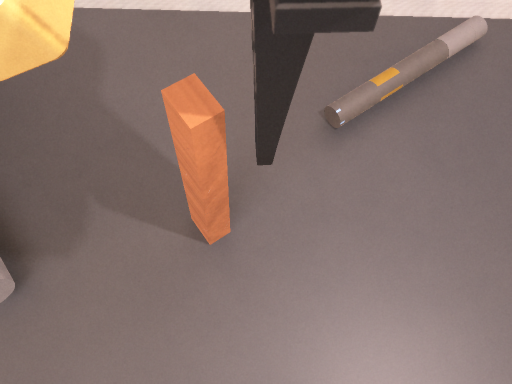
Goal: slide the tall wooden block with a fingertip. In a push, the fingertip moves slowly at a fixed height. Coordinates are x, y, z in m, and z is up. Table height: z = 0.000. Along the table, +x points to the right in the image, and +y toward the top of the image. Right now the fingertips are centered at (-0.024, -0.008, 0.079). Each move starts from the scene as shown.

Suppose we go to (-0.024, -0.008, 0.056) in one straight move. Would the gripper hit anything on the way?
No.

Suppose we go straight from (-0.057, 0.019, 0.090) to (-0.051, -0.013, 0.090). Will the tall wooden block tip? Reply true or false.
true
